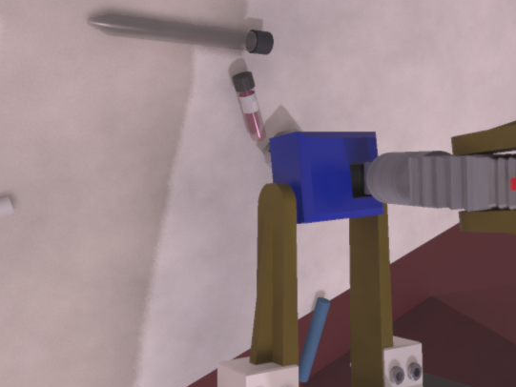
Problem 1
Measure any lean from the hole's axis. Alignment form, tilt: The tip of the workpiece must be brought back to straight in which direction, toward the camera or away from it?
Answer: The tip must be brought back 8° toward the camera.

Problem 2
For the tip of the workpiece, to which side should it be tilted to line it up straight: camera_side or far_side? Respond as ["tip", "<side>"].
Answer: ["tip", "camera_side"]

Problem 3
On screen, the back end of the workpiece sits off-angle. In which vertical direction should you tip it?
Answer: Up

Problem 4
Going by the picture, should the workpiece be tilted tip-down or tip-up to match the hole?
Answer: tip-down

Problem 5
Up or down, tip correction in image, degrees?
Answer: Down 5°
